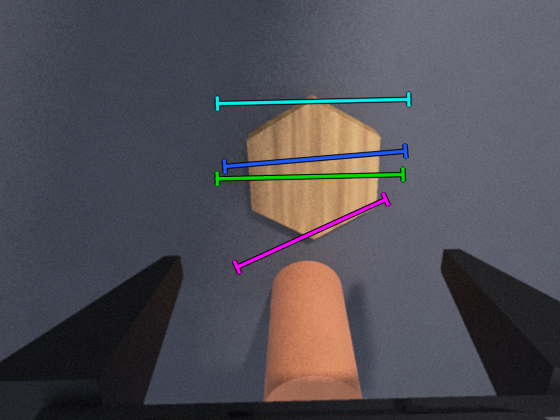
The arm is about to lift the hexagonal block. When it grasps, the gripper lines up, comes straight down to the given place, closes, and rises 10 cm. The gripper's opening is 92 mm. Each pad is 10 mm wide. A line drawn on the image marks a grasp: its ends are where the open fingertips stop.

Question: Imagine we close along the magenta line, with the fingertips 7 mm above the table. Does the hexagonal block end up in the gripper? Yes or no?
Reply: No
